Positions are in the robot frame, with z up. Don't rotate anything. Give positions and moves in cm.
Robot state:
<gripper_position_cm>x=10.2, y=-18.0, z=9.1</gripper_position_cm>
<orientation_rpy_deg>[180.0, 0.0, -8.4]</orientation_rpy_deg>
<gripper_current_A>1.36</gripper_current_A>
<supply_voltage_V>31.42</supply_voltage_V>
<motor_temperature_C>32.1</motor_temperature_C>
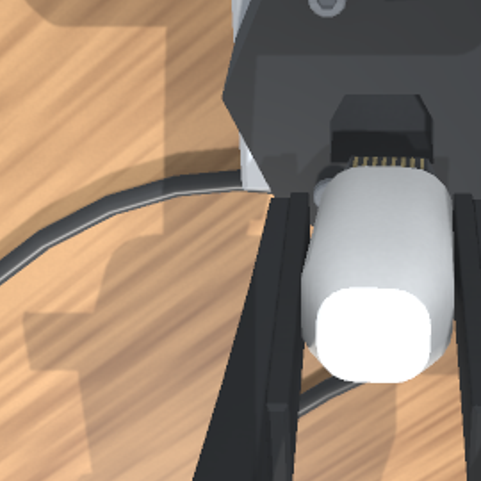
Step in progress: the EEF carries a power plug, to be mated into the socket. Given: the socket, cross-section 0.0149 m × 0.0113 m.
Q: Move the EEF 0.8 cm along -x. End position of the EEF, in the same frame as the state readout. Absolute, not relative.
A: x=9.4, y=-18.0, z=9.1
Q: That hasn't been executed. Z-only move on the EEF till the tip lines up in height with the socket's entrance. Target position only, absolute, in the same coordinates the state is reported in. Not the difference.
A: x=10.2, y=-18.0, z=7.7
